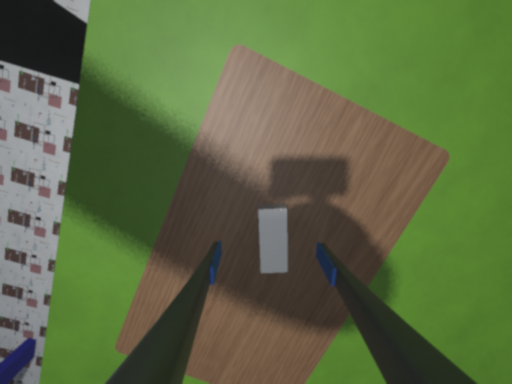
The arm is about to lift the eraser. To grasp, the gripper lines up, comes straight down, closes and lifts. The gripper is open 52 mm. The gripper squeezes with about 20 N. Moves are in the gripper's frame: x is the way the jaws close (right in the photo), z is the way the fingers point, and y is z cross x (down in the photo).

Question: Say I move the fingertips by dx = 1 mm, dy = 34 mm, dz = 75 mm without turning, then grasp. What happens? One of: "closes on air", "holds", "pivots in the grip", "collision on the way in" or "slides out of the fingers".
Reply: holds

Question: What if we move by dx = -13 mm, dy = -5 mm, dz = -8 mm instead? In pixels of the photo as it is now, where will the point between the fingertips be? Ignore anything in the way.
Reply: (245, 245)

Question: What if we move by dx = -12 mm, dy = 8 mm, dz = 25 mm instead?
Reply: (247, 240)

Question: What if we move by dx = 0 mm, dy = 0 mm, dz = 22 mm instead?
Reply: (266, 232)

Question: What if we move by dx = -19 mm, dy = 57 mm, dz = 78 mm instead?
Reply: (241, 265)

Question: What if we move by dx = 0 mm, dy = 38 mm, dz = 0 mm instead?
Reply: (266, 307)

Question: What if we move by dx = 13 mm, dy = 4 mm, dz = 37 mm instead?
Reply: (283, 229)

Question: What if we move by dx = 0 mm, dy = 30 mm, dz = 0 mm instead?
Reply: (267, 294)
